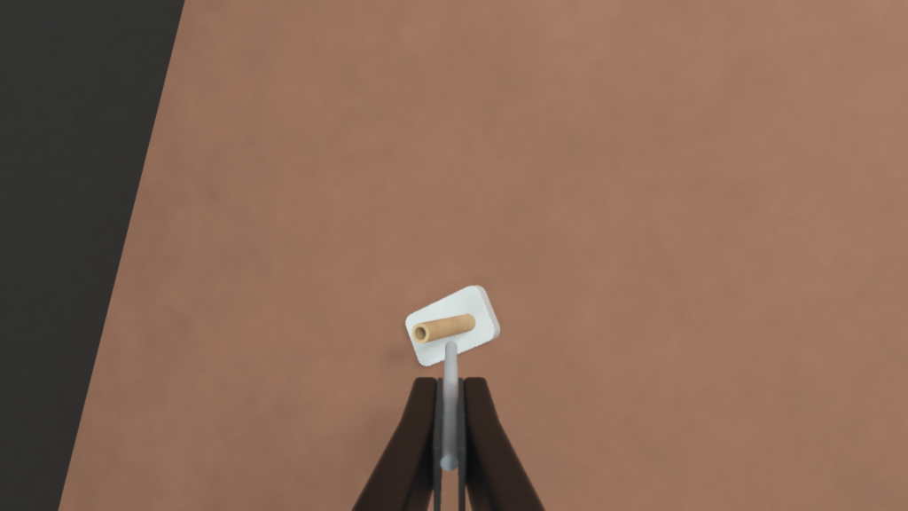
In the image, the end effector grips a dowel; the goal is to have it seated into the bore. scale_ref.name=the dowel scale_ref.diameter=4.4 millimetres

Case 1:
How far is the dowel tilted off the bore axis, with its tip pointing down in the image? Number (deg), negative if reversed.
-21
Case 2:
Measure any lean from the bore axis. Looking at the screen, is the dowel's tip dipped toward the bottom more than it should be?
No
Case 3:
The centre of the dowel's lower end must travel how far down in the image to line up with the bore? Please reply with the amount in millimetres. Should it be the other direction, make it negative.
-7.7
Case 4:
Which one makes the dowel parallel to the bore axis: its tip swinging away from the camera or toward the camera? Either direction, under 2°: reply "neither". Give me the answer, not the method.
toward
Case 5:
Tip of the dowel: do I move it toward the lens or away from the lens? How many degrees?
Toward the lens, 25°
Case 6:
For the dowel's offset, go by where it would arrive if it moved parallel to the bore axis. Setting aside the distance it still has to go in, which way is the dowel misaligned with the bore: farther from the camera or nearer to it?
Nearer
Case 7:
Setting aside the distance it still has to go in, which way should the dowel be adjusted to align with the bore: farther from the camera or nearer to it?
Farther
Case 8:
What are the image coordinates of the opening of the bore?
(420, 333)
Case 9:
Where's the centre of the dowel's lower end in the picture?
(451, 346)
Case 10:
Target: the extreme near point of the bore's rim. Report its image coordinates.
(425, 331)
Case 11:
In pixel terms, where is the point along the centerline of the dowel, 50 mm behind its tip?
(450, 417)
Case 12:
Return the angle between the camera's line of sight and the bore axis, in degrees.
34°
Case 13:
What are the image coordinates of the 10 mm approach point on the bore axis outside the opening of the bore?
(405, 336)
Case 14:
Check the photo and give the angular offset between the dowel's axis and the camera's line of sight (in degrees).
23°
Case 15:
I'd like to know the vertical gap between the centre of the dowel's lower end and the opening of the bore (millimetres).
1.3 mm
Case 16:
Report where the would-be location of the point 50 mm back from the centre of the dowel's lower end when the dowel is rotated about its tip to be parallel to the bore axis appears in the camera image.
(366, 371)
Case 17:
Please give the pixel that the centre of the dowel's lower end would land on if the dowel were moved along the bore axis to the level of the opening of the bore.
(452, 345)
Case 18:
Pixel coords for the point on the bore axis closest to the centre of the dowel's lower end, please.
(418, 333)
